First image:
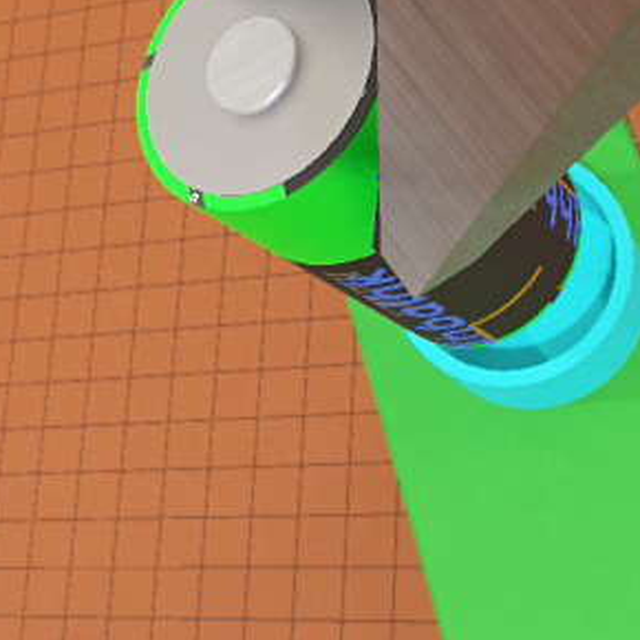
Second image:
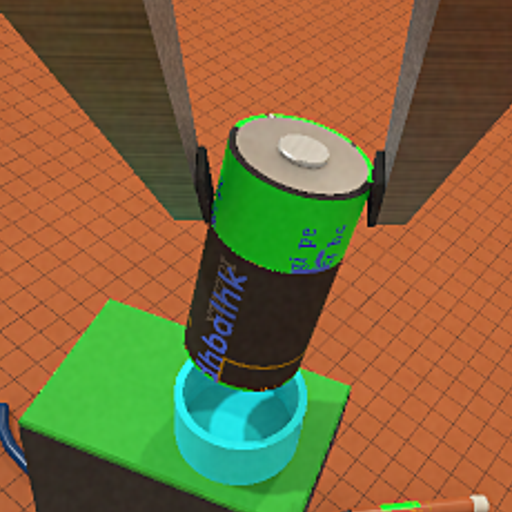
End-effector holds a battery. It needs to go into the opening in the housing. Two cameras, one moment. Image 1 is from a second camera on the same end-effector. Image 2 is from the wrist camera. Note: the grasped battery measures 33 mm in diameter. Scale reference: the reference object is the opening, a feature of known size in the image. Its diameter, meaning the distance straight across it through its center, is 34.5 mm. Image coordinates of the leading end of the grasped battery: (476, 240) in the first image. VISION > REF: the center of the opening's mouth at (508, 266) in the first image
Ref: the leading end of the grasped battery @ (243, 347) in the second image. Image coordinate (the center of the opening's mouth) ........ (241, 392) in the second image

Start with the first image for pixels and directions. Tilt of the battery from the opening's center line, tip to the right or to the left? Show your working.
Tip at (476, 240)
50 mm back along its center line: (305, 107)
If it were straight, that would be at (373, 117)
The difference has a component of 70.9 px to the left
At about 8.25 px/mm, that's 70.9 / 8.25 = 8.6 mm
Its tail end leans asin(8.6 / 50) = 10° that way, so its tip points to the right
So: Right

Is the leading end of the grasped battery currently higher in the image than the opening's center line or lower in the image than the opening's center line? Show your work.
Tip at (476, 240), opening at (508, 266)
Gap along the axis ≈ 19.6 mm
Pushed straight in, it lands at (505, 275)
Its miss has a component of 8.4 px toward the bottom of the picture
Scale that way ≈ 6.0 px/mm
Offset = 8.4 / 6.0 = 1.4 mm
So: Lower

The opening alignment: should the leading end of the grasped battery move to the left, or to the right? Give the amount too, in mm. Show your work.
Tip at (476, 240), opening at (508, 266)
Gap along the axis ≈ 19.6 mm
Pushed straight in, it lands at (505, 275)
Its miss has a component of 3.5 px to the left
Scale that way ≈ 6.16 px/mm
Offset = 3.5 / 6.16 = 0.6 mm
So: Right, 0.6 mm

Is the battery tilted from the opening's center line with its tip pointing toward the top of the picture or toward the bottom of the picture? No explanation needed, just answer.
Down
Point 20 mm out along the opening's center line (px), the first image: (479, 230)
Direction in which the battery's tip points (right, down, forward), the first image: [0.50, 0.22, 0.84]
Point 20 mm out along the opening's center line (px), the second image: (246, 350)
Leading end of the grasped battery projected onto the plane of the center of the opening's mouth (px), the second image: (239, 388)

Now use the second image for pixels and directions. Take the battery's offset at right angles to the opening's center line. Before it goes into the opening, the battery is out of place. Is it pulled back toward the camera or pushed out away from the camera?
Pushed out

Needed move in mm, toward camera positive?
1.2 mm
